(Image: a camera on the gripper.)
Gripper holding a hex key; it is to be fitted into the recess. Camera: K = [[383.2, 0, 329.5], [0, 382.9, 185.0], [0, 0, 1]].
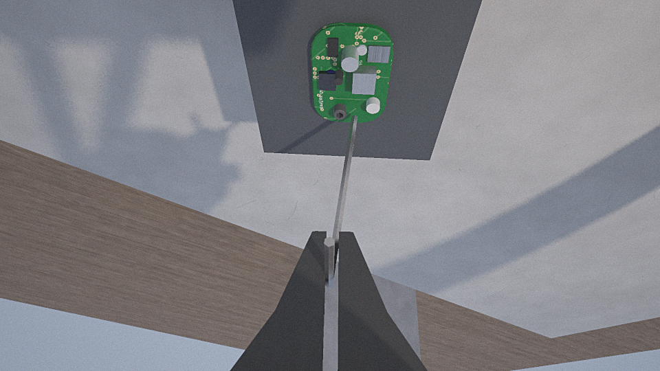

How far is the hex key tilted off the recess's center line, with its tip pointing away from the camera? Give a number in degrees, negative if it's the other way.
0

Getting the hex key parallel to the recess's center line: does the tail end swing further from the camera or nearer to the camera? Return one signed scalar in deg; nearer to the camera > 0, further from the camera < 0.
0

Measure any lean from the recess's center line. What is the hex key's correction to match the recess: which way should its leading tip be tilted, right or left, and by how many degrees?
Left, 5 degrees

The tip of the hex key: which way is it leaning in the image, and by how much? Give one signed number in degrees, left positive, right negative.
-5°

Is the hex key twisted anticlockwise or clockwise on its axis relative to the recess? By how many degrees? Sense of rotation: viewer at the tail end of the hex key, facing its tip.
Hard to tell from this view: probably between 8° clockwise and 37° anticlockwise. A closer look or another angle would help.

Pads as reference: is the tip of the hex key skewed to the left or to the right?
Right

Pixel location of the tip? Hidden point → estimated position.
[354, 117]

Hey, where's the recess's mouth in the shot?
[339, 115]

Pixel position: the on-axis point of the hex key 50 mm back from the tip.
[340, 208]

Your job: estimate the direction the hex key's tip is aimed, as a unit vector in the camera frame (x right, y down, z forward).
[0.14, -0.79, 0.59]

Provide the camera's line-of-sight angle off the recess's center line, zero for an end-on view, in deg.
43°

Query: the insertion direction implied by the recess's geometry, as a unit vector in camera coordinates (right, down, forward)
[0.06, -0.80, 0.59]

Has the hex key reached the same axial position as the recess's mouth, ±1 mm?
Yes

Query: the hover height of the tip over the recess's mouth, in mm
0.2 mm

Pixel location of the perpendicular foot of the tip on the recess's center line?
[339, 115]

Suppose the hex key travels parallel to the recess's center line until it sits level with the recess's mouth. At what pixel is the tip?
[354, 116]
